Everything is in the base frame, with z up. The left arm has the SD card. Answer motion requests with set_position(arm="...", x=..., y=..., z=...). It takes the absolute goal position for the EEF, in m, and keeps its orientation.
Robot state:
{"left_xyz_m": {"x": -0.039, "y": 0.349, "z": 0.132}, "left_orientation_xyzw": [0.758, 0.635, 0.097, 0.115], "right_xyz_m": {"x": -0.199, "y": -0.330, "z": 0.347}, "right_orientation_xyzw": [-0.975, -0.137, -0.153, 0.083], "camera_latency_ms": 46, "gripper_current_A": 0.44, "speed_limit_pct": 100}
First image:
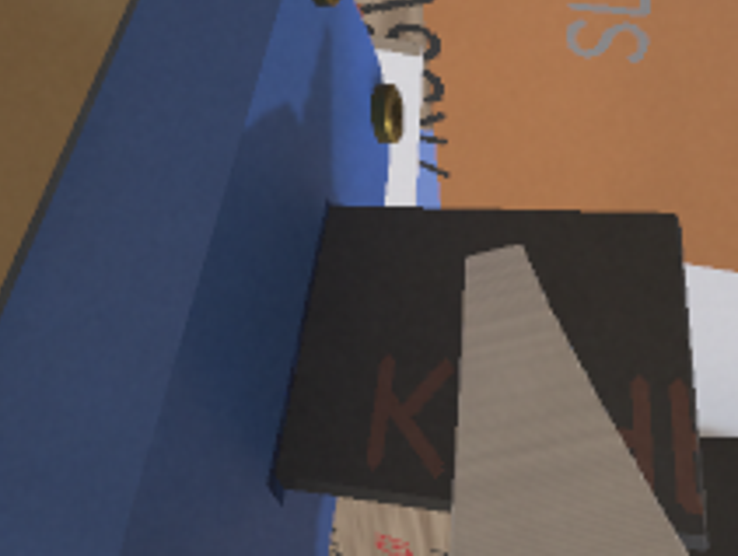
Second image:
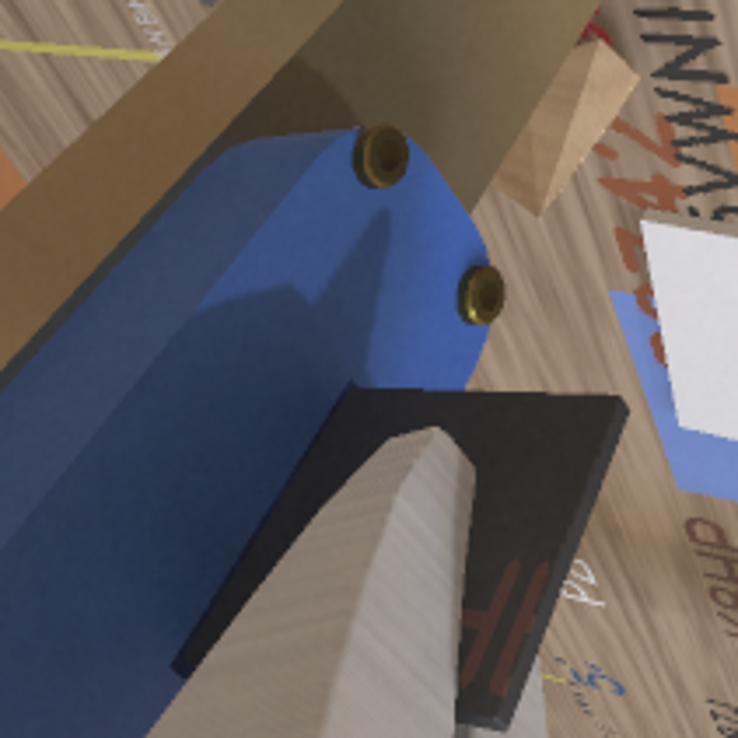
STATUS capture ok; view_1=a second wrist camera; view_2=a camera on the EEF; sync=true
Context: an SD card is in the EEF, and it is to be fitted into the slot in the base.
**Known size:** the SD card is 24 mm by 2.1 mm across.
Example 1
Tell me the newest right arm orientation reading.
[-0.975, -0.137, -0.153, 0.083]
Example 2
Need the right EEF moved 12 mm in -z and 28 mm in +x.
set_position(arm="right", x=-0.171, y=-0.330, z=0.335)
